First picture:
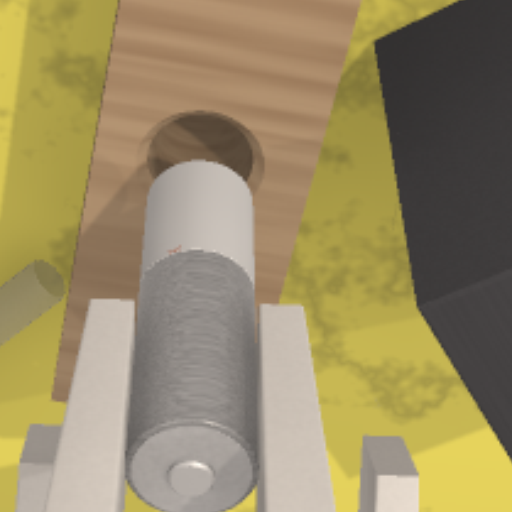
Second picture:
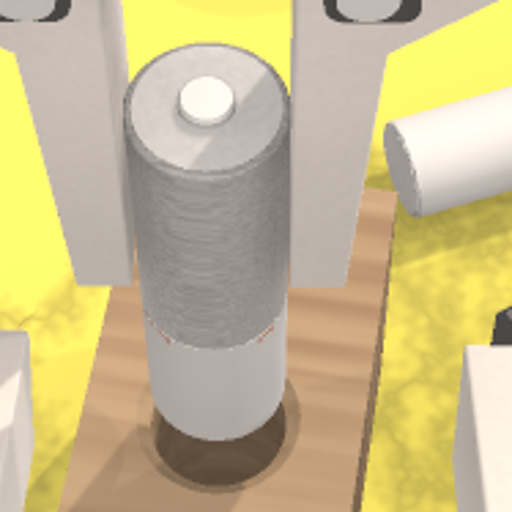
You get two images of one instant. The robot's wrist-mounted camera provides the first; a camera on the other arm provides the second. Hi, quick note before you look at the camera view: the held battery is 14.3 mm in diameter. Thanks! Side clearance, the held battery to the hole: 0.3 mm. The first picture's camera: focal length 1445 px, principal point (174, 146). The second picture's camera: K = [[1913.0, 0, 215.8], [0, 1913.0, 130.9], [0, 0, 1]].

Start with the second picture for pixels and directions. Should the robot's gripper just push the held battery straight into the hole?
Yes. It's lined up and straight, so push it straight in.
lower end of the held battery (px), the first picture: (199, 203)
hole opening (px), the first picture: (199, 166)
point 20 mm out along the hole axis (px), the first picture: (196, 251)
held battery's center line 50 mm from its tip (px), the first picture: (191, 472)
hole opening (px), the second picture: (218, 417)
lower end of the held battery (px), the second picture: (217, 380)
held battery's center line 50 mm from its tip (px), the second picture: (206, 106)
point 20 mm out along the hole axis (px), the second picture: (213, 329)
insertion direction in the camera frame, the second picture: [0.03, 0.57, 0.82]
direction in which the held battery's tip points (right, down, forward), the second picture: [0.02, 0.57, 0.82]
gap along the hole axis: 9.0 mm
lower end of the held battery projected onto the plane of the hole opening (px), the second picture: (219, 418)
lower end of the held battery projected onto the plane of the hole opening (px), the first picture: (201, 167)
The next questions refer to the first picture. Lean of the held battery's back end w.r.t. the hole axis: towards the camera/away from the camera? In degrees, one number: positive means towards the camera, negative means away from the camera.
0
